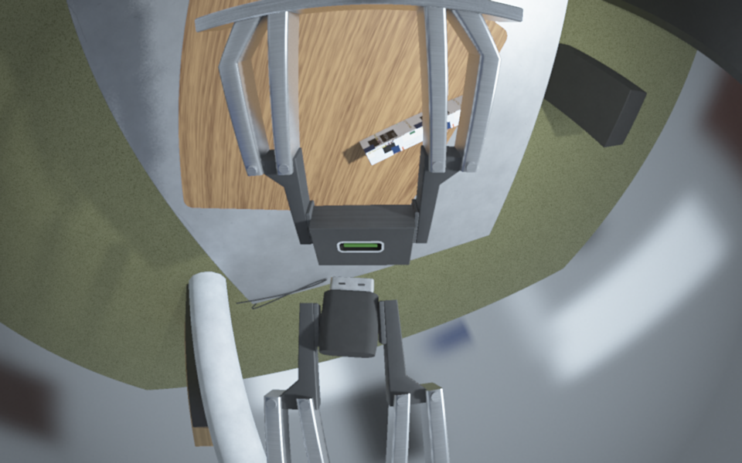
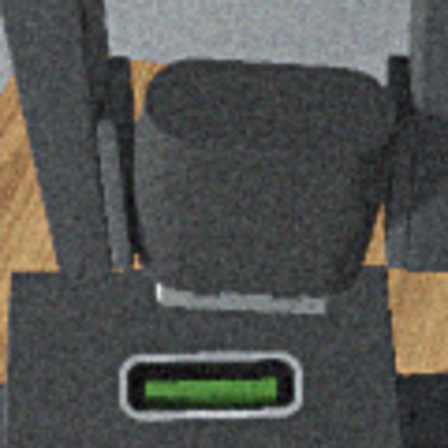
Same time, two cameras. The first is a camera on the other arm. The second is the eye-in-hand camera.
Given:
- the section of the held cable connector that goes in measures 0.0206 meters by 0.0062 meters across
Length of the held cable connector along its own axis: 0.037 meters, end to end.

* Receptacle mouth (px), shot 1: (360, 247)
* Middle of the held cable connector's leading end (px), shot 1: (352, 280)
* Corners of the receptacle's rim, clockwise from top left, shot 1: (338, 242), (382, 242), (381, 250), (340, 251)
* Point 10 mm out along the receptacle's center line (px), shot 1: (360, 263)
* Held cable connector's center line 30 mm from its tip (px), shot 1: (347, 340)
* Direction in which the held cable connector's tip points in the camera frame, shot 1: [0.03, -0.78, 0.62]
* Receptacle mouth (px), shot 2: (210, 385)
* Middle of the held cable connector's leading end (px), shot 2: (244, 287)
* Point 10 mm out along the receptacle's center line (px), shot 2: (211, 355)
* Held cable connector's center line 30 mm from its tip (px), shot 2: (265, 143)
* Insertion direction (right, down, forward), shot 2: [-0.07, 0.47, 0.88]
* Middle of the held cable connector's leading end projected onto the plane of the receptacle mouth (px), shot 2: (240, 340)
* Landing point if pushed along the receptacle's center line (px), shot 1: (353, 254)
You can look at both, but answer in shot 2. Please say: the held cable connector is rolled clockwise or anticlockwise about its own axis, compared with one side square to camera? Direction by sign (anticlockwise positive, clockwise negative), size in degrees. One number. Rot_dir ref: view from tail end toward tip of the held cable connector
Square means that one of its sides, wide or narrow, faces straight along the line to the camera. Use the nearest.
6
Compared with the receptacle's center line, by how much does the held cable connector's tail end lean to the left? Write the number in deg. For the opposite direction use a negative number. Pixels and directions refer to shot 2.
-2
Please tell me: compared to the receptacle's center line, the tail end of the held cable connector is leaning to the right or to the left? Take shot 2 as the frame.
Right
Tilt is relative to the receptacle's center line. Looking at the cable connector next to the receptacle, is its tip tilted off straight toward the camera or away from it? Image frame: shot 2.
Its tip is tilted off toward the camera.
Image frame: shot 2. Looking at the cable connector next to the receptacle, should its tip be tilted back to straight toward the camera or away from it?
Its tip should be tilted back away from the camera.
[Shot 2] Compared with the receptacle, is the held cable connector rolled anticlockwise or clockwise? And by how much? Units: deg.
Clockwise, 4 degrees
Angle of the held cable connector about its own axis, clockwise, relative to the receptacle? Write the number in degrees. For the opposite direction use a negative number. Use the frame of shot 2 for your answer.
4
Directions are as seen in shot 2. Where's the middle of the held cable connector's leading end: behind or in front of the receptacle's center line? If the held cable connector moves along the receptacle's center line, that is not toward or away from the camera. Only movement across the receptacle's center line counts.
Behind
